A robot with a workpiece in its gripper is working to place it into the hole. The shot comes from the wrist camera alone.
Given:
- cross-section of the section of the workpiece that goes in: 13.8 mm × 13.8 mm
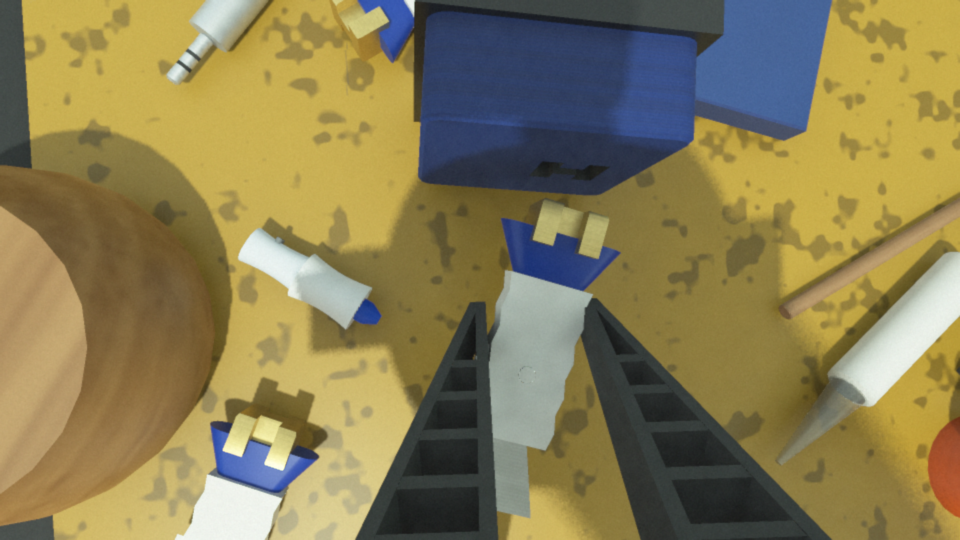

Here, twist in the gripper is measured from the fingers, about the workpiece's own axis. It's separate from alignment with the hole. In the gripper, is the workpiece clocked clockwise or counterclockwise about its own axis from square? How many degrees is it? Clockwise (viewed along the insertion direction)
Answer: clockwise, 7 degrees

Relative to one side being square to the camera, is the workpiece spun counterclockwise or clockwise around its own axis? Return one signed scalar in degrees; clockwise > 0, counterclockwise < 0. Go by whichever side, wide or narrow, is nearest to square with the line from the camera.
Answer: 14

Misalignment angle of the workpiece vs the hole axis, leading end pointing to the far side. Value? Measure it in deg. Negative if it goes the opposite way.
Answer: -1

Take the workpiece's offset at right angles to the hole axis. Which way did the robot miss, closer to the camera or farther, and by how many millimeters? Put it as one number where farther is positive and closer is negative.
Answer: -1.6 mm

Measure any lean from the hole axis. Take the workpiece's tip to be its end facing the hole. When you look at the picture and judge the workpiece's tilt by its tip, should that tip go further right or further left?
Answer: The tip should go further left.

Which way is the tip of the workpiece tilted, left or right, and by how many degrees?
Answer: Right, 13 degrees

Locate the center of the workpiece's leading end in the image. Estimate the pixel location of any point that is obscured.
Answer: (568, 209)

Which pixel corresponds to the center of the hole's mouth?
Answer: (567, 171)

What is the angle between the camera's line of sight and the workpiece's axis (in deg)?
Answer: 82 degrees

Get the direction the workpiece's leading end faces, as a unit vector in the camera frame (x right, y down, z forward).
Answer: [0.27, -0.96, 0.01]

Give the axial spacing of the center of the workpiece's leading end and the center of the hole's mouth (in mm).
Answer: 8.4 mm

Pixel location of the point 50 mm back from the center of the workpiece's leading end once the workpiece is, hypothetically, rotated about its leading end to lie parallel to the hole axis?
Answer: (557, 453)

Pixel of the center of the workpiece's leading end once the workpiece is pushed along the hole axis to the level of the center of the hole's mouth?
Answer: (570, 169)

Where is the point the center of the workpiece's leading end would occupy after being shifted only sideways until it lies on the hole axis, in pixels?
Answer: (566, 211)
